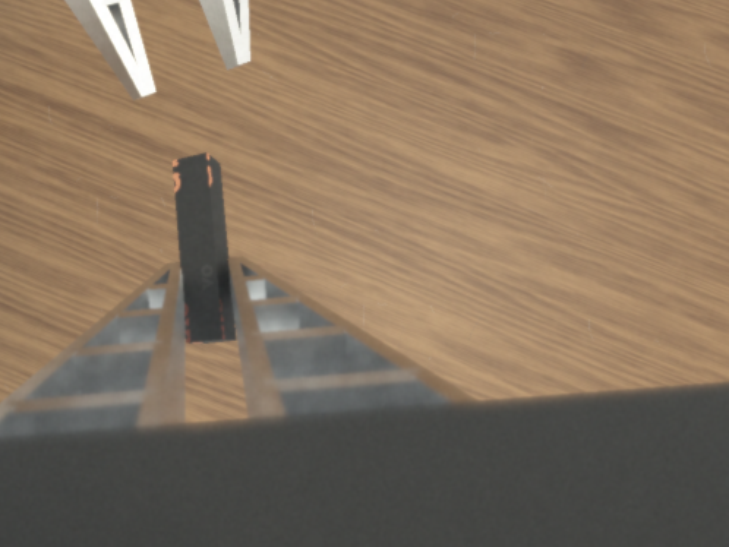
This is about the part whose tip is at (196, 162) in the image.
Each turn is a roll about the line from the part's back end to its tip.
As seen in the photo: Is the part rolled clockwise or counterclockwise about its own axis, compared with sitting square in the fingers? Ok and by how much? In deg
21 deg counterclockwise

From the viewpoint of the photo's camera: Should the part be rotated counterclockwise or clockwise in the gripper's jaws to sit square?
Clockwise
